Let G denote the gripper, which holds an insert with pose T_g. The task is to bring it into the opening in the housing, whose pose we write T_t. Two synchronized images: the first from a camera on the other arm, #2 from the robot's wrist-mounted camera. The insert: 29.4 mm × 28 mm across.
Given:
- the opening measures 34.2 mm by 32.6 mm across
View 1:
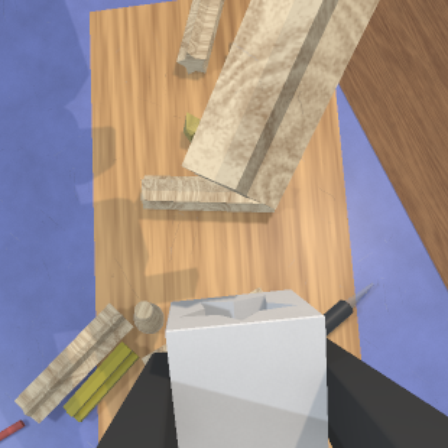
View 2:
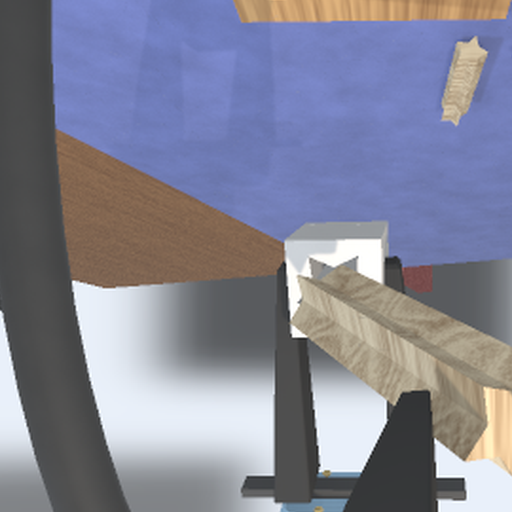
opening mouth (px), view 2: x=334, y=290
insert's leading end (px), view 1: x=226, y=187
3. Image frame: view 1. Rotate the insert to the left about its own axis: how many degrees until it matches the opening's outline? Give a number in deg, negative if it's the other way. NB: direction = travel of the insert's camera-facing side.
+5
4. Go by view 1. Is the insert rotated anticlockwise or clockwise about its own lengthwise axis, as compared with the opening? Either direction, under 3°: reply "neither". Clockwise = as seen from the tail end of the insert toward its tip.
anticlockwise
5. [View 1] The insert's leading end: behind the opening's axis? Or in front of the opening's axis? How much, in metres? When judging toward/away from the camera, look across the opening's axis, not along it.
behind, 0.0036 m
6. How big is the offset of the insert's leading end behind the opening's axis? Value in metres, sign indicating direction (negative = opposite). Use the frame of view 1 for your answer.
+0.0036
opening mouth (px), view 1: x=236, y=307
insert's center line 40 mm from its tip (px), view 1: x=293, y=40
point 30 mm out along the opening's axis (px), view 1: x=228, y=204
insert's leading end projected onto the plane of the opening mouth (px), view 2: x=334, y=281
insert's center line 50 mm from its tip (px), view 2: x=383, y=339
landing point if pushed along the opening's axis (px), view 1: x=235, y=305
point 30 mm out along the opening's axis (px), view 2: x=325, y=307
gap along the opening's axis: 0.0346 m
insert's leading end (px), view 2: x=323, y=301
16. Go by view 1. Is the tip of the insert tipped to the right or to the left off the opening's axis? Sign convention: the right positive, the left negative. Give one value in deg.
-30
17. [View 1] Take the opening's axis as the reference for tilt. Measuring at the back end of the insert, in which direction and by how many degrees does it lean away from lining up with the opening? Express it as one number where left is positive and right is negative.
-30°
